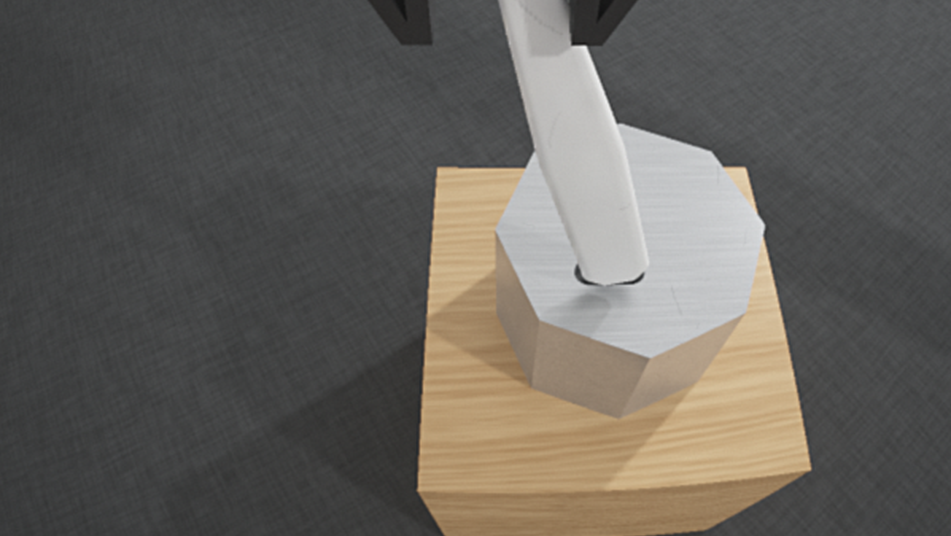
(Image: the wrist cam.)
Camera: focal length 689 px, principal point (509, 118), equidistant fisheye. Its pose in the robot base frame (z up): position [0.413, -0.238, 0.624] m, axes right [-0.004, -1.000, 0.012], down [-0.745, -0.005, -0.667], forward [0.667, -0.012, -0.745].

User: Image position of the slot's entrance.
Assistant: (609, 271)

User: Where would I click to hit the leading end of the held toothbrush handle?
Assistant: (618, 276)

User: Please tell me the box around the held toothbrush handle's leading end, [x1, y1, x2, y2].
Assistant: [599, 268, 637, 285]

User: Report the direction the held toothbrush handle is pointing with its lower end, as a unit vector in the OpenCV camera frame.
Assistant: [0.26, 0.63, 0.73]

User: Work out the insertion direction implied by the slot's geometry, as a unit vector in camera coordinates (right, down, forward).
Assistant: [-0.01, 0.67, 0.75]

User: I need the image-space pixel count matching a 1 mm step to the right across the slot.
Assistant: 5.1

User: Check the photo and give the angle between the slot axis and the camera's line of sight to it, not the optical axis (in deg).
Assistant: 30

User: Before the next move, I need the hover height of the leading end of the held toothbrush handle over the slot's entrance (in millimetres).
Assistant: 3

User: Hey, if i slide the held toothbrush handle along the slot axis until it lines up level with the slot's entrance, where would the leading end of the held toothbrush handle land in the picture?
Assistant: (615, 284)

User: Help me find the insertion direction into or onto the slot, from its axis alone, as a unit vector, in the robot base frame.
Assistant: [0.00, 0.00, -1.00]

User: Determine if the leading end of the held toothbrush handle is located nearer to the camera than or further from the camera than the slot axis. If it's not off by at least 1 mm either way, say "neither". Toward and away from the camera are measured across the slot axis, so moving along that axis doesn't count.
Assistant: nearer

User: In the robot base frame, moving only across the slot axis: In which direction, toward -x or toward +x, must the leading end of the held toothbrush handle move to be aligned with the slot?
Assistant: +x

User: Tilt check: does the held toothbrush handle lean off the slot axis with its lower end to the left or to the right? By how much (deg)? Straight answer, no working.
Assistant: 15° right

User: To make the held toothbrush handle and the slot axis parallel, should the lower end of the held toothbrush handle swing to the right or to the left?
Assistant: left

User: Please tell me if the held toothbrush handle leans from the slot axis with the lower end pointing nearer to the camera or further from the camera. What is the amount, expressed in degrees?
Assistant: 6° further

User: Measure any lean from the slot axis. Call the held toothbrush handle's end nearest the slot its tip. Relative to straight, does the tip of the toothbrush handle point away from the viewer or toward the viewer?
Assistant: away

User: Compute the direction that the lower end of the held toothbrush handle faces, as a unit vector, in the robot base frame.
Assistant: [0.02, -0.27, -0.96]

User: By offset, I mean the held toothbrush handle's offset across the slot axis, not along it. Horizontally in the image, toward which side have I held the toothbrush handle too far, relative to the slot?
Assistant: The right.

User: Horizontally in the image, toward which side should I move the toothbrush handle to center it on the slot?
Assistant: The left.
